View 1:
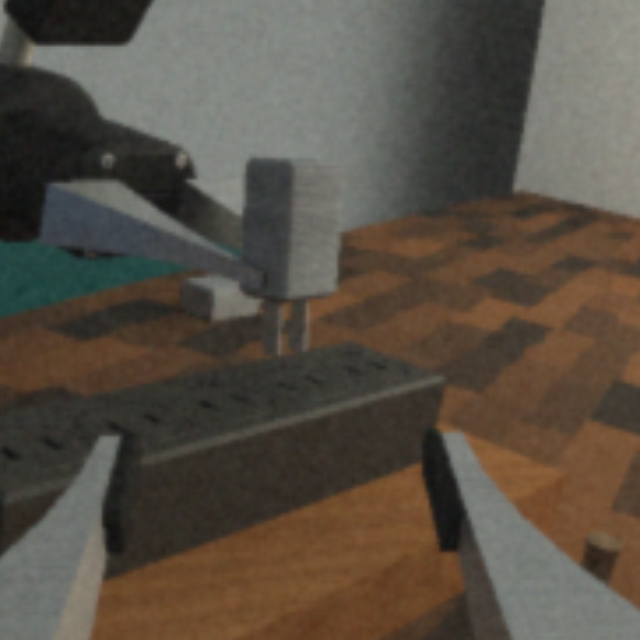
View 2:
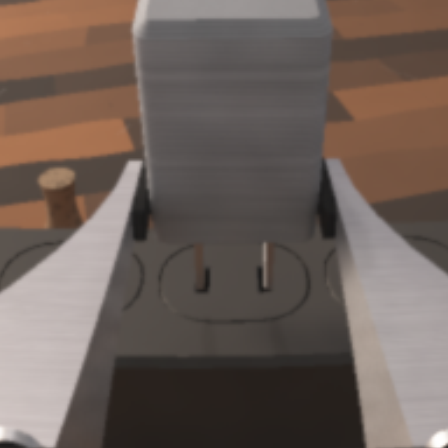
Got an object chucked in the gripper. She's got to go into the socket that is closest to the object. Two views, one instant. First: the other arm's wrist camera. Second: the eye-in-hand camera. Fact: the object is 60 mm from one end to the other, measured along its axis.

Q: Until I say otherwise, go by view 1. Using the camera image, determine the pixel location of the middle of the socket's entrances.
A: (299, 383)
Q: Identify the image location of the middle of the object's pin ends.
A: (284, 352)
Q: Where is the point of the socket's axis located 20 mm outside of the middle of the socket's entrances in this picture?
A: (310, 320)
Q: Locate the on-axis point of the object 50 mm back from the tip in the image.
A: (293, 190)
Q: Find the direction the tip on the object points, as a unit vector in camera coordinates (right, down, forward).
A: [-0.04, 0.97, 0.26]
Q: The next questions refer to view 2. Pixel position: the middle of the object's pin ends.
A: (234, 278)
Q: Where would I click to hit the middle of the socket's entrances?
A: (234, 279)
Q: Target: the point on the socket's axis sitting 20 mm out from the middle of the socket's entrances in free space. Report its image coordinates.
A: (234, 201)
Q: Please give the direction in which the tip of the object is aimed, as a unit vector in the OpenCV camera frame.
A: [0.05, 0.79, 0.61]
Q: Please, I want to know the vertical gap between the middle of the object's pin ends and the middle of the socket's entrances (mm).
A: 7.4 mm
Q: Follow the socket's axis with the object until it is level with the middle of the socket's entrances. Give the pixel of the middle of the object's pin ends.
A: (234, 305)
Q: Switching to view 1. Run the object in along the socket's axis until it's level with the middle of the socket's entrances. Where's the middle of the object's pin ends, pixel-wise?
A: (280, 375)
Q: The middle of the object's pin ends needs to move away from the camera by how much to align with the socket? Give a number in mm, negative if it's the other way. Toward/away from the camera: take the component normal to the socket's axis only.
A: -4.8
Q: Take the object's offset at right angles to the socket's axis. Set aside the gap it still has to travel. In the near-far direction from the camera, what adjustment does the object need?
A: Move it nearer the camera.
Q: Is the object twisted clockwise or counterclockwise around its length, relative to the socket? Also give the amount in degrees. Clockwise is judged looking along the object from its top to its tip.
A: clockwise, 0.8 degrees
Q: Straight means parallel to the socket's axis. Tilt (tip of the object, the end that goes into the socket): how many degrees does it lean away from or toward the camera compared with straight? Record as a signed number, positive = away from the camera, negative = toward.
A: -4.1°
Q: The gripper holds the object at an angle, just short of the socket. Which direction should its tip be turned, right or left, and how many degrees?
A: Left, 5.4 degrees
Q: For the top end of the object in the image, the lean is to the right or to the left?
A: left
